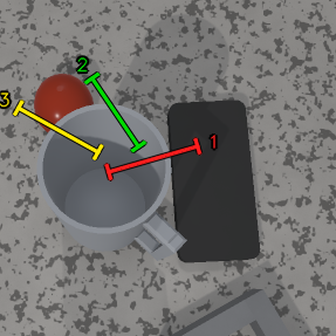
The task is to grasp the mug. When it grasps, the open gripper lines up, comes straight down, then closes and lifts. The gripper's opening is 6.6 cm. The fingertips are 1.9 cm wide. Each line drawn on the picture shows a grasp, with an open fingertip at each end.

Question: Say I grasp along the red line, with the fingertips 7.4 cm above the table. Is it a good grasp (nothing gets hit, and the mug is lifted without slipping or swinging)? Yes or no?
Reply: Yes
